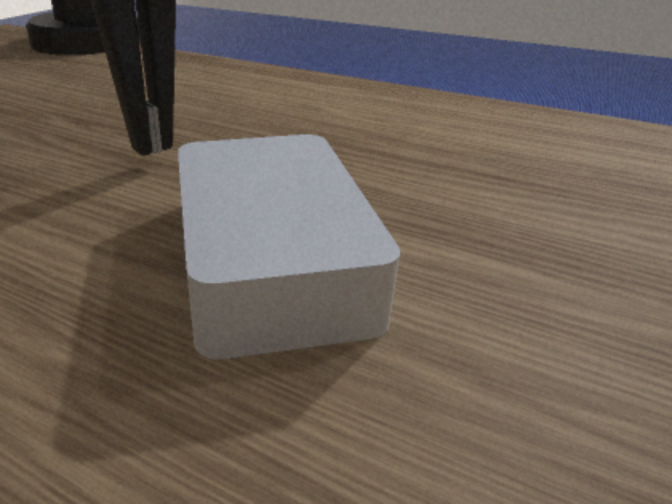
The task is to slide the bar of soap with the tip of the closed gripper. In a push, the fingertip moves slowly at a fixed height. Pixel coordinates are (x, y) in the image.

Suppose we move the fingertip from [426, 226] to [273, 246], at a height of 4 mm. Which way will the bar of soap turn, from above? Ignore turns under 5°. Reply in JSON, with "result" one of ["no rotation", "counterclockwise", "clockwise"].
{"result": "no rotation"}
